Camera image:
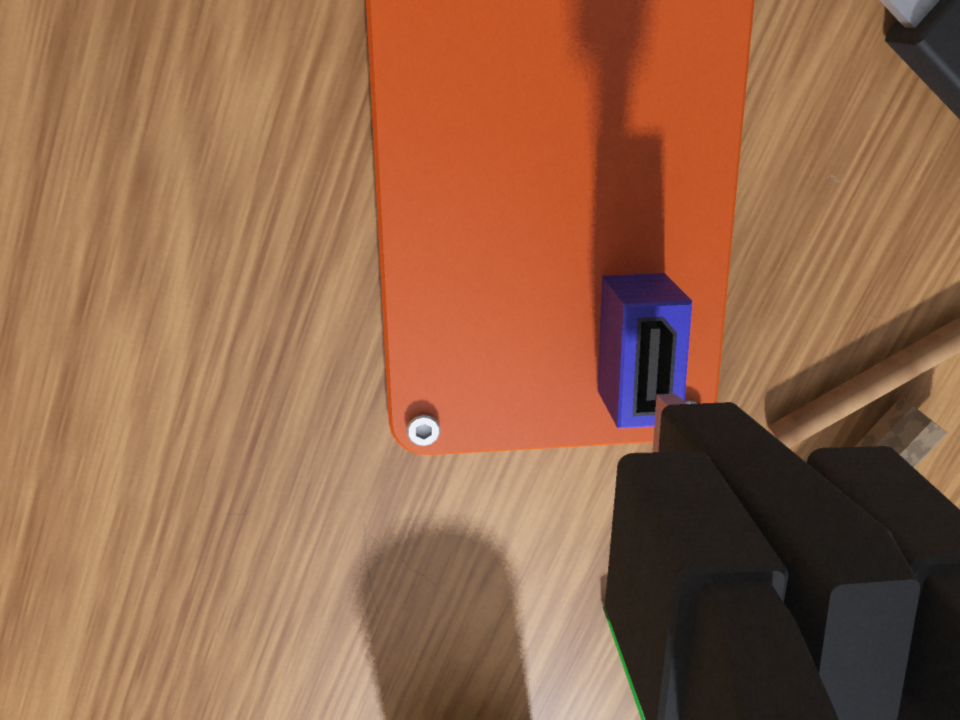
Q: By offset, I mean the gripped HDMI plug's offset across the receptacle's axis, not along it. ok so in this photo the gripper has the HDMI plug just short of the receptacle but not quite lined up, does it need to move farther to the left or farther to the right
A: farther to the right
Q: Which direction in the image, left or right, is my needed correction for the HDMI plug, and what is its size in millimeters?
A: Right, 1 mm
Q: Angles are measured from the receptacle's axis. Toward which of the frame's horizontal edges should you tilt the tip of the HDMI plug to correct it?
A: Toward the top edge
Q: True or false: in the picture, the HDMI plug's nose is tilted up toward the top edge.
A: False
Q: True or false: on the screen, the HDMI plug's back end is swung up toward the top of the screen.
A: True
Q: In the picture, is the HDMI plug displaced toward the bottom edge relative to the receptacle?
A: Yes
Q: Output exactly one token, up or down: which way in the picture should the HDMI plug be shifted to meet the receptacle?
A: up
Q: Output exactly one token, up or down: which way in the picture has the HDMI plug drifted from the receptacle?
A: down
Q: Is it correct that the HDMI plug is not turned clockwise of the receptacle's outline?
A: No
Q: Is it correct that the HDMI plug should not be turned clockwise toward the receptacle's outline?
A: Yes
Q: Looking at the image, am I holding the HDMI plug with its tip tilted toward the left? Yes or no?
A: Yes
